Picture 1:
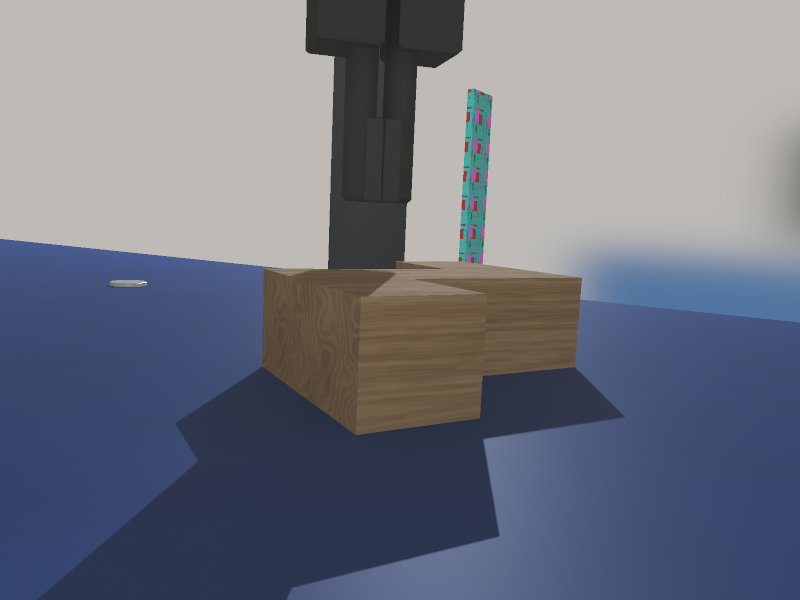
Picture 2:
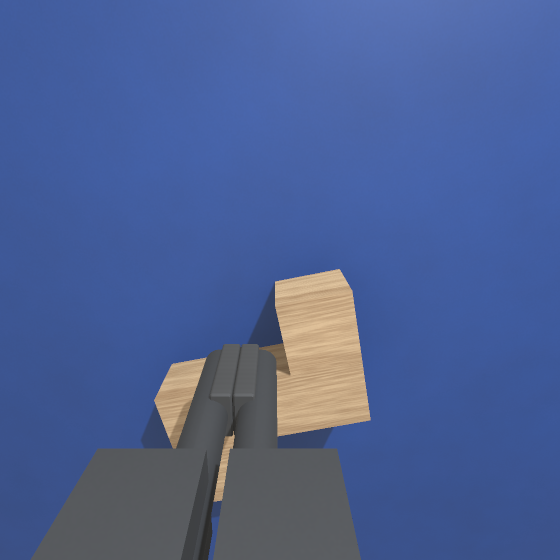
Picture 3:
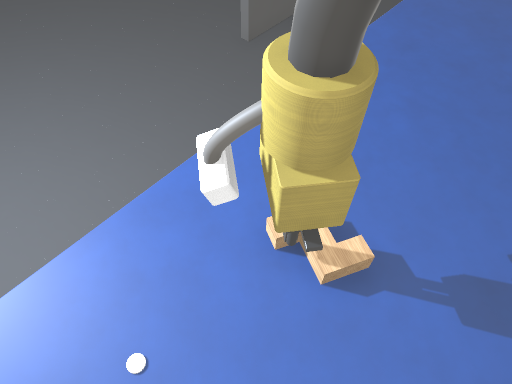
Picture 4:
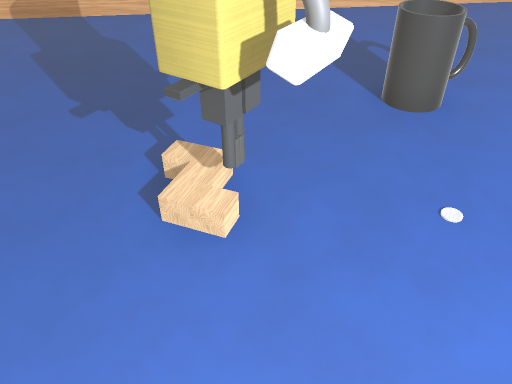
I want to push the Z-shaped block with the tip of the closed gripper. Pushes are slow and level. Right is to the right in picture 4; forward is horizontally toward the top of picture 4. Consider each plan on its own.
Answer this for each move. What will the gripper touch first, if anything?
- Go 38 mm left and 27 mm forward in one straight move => Nothing
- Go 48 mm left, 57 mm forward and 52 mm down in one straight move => The Z-shaped block
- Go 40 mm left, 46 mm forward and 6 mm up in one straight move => Nothing
